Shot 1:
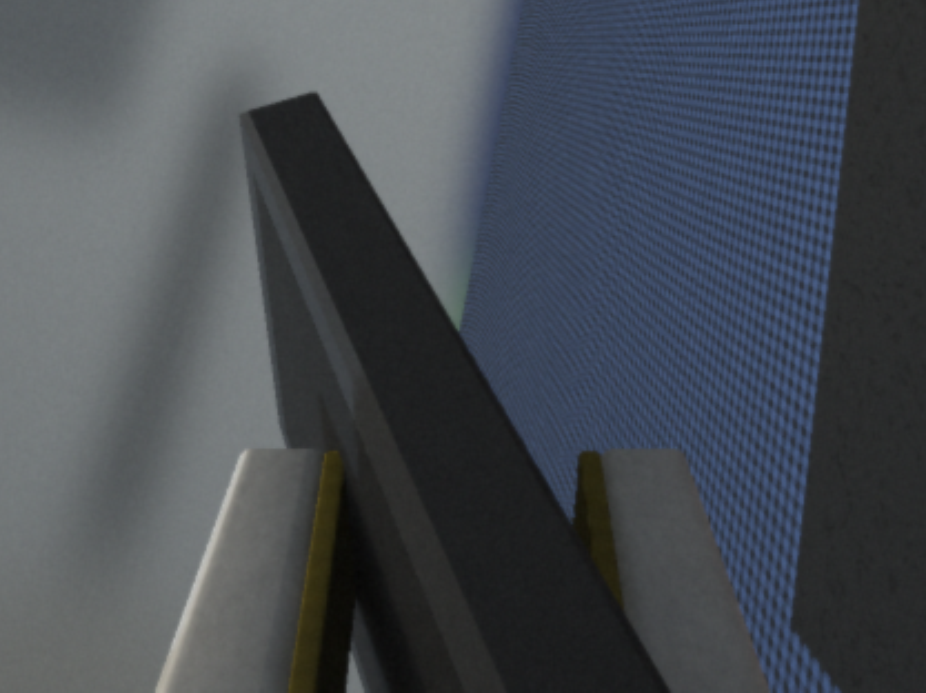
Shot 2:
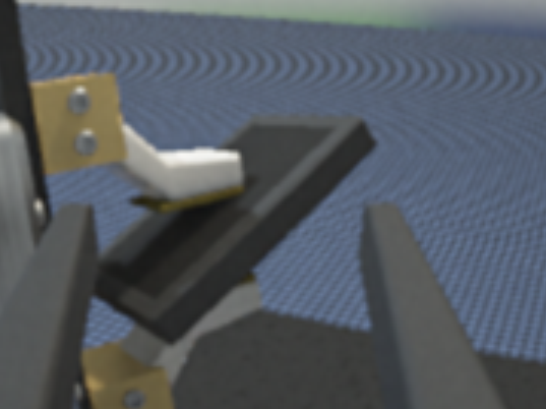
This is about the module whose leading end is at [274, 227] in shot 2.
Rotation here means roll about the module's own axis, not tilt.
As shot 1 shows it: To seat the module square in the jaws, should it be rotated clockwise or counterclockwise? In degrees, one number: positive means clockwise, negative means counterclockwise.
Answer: 28
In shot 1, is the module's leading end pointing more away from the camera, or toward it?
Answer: toward
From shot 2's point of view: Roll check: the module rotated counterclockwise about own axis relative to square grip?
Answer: yes
